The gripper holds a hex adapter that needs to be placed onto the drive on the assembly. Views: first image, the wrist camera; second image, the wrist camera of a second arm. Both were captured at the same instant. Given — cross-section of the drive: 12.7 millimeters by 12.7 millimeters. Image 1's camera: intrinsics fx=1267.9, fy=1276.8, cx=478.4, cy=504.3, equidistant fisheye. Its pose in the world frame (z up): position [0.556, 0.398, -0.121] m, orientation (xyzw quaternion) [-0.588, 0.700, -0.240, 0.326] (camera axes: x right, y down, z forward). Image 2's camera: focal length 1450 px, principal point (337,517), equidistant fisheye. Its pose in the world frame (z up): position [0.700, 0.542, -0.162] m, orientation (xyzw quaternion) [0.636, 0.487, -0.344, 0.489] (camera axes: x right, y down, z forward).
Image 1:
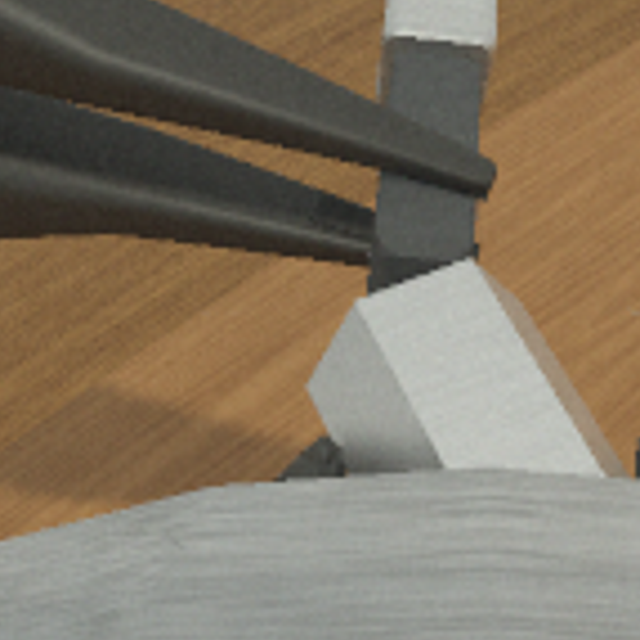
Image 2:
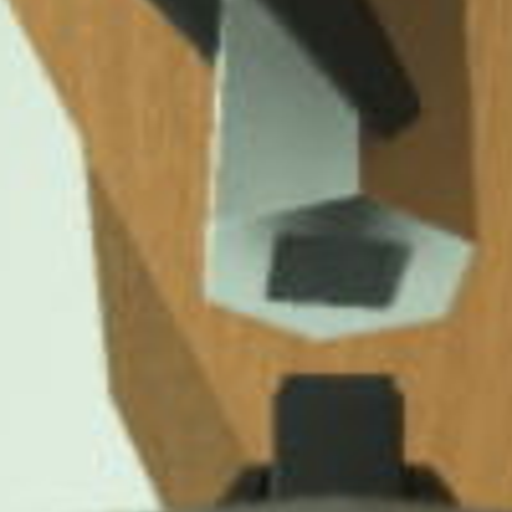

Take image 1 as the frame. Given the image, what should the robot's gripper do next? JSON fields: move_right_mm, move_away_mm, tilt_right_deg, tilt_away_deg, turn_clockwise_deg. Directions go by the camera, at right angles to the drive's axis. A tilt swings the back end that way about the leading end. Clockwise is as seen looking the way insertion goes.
{"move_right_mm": -0.1, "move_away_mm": 0.1, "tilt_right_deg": -28, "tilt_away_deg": -2, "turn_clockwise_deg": 8}
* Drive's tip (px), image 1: (418,281)
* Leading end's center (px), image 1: (414,341)
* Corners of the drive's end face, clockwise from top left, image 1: (380,248), (465,258), (453,313), (373,304)
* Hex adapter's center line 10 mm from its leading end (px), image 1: (450,404)
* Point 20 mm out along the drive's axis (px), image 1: (408,410)
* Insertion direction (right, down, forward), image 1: [0.03, -0.85, 0.53]
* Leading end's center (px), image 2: (336,273)
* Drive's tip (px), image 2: (337,373)
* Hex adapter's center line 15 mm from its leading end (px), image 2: (337,148)
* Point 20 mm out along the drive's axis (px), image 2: (337,169)
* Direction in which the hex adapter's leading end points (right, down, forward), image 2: [-0.01, 0.93, -0.36]
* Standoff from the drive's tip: 9.8 mm
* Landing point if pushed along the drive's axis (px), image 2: (336,373)
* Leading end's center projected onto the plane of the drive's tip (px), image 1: (418,281)
